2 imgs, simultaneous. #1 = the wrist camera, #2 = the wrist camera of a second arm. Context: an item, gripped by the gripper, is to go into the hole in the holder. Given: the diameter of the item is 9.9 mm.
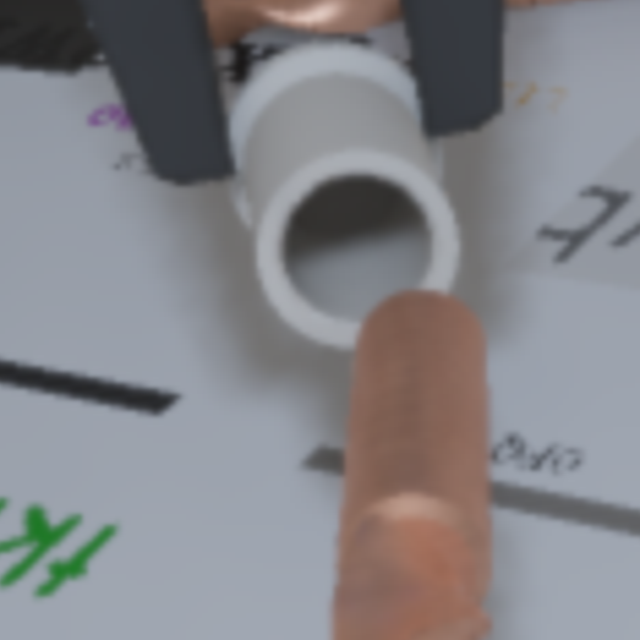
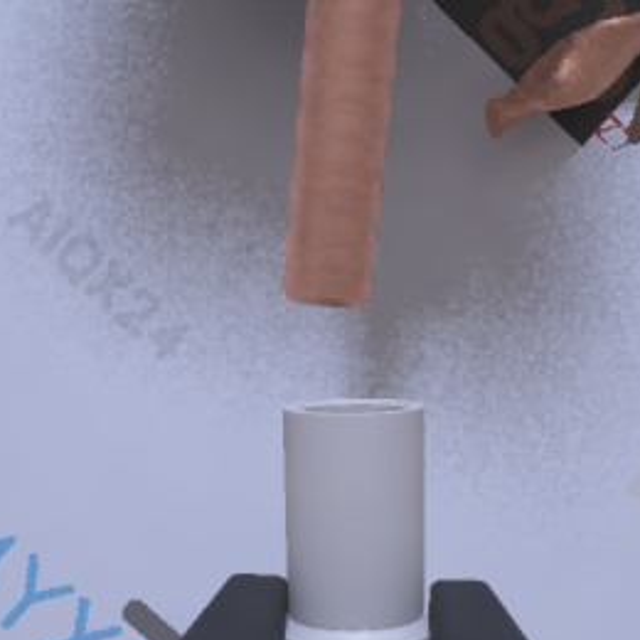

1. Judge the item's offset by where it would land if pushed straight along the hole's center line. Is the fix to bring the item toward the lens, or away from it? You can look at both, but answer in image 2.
Toward the lens, 4.8 mm.

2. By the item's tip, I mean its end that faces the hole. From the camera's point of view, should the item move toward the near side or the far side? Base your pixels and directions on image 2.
Toward the near side.

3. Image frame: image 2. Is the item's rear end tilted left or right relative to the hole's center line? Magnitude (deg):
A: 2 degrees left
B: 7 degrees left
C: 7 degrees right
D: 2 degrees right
C

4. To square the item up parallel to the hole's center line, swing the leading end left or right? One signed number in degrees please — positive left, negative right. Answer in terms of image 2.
-7

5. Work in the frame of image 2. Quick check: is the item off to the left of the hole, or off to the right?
It's off to the left.

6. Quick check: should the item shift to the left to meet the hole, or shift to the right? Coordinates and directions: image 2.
It should shift to the right.

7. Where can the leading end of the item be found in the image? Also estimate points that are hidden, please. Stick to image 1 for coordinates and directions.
(421, 347)

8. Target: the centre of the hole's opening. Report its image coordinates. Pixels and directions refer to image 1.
(358, 251)

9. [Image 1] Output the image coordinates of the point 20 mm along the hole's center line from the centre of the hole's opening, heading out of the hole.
(381, 339)

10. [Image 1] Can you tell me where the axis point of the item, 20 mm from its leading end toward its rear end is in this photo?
(417, 451)

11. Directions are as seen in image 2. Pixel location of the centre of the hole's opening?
(353, 406)

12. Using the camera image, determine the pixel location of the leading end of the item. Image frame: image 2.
(325, 304)

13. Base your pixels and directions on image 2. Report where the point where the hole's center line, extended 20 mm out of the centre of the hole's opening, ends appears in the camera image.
(351, 215)

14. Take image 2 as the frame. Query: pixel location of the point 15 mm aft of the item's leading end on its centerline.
(339, 162)

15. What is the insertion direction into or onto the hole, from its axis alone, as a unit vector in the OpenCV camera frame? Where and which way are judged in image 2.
[0.01, 0.97, 0.26]

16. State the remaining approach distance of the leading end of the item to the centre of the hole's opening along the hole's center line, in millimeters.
10.7 mm

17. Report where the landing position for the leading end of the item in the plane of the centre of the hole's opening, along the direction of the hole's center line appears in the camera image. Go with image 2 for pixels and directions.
(327, 401)

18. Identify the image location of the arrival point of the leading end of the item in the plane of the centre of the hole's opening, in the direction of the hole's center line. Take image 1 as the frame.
(407, 300)

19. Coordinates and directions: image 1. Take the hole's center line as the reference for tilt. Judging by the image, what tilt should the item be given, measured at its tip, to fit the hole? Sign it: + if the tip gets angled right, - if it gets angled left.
-7°
